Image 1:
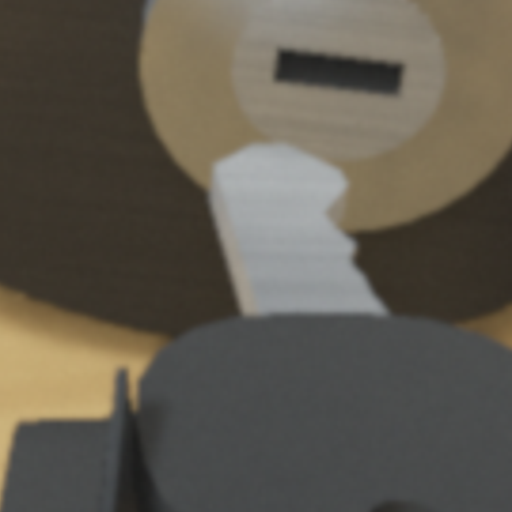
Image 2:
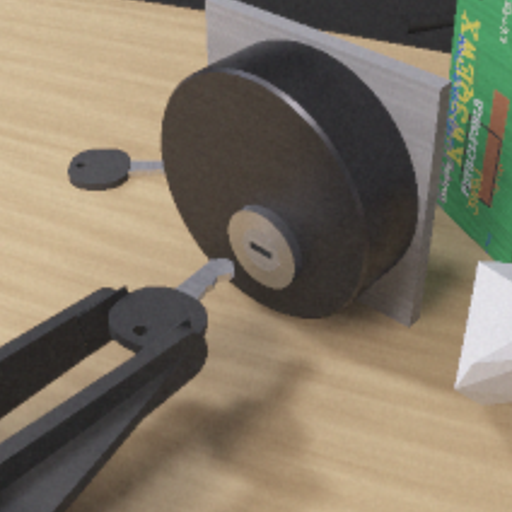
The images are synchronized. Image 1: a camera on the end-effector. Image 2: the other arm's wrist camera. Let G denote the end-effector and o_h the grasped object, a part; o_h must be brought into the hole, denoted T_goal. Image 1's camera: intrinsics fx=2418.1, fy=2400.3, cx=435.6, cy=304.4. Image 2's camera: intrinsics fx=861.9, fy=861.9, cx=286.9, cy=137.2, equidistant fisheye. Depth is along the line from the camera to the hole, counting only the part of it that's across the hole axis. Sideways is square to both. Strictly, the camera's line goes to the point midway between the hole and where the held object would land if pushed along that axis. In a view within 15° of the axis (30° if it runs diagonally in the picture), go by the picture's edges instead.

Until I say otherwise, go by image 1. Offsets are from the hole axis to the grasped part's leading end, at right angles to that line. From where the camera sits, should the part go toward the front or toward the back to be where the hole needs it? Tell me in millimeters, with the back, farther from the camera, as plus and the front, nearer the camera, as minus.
-1.1 mm
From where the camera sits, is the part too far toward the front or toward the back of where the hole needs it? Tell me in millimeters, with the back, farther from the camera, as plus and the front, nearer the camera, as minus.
+1.1 mm
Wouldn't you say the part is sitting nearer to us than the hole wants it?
No
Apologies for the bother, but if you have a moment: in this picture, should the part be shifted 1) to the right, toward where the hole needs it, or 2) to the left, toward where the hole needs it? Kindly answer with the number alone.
1
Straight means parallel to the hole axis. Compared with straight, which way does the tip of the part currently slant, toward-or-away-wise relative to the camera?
Away from the camera
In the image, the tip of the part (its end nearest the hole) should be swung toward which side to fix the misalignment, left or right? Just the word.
right
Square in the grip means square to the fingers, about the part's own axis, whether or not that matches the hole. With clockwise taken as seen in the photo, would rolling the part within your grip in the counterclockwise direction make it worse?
No
